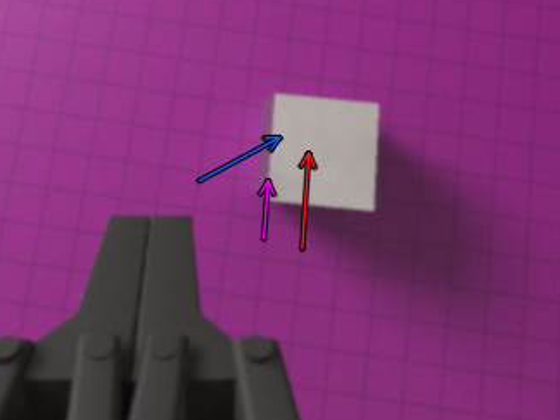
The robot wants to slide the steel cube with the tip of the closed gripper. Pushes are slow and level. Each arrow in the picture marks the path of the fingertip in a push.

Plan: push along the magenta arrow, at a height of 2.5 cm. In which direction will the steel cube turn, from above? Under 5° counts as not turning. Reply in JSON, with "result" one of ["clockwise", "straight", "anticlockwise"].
{"result": "clockwise"}
